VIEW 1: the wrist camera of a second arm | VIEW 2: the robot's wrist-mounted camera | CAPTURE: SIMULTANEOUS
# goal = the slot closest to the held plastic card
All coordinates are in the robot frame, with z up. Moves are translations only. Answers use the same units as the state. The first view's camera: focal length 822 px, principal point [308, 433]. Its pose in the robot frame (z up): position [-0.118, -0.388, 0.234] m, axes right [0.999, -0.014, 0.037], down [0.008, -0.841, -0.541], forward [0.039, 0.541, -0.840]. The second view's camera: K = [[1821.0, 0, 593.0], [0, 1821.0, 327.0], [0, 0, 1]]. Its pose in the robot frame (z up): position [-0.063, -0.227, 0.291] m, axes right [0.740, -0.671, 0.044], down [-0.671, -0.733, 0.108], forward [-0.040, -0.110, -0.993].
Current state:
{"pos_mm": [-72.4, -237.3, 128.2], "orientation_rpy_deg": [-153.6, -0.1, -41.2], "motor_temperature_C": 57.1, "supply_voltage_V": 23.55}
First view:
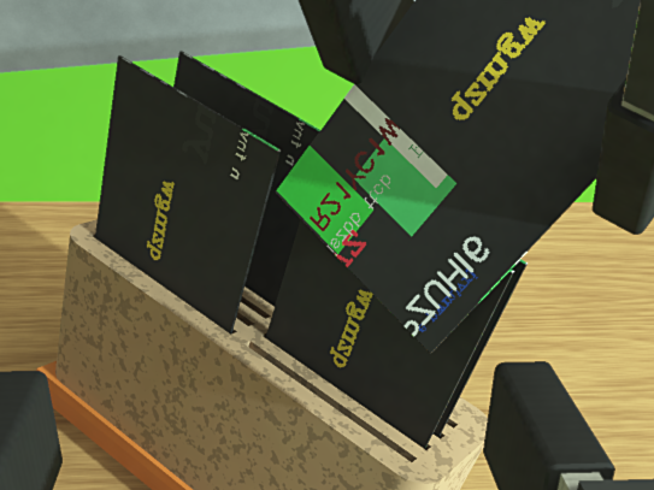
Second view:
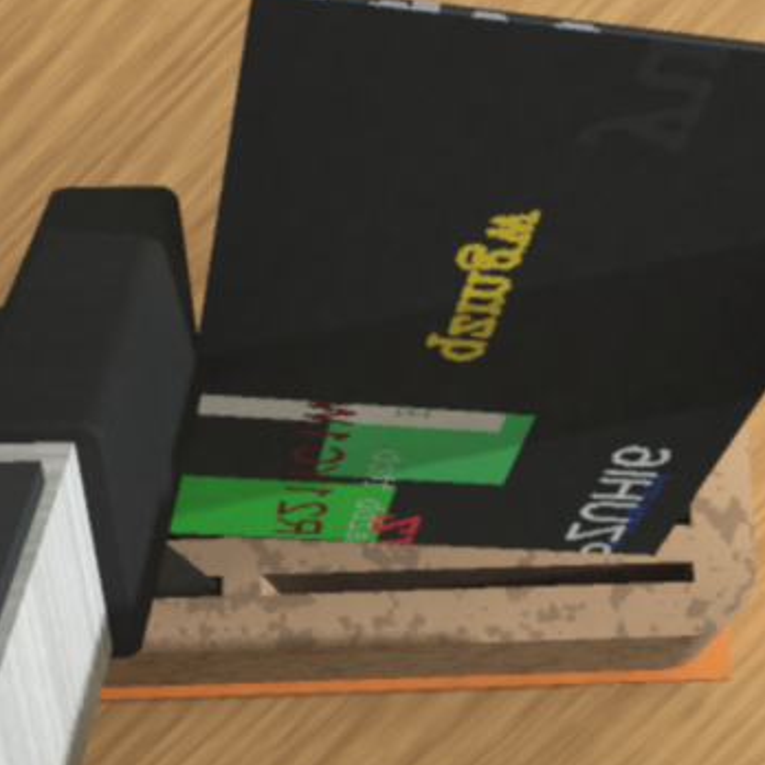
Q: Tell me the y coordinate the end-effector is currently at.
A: -237.3 mm
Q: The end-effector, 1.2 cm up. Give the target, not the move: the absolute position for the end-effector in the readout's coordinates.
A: [-72.4, -237.3, 140.2]
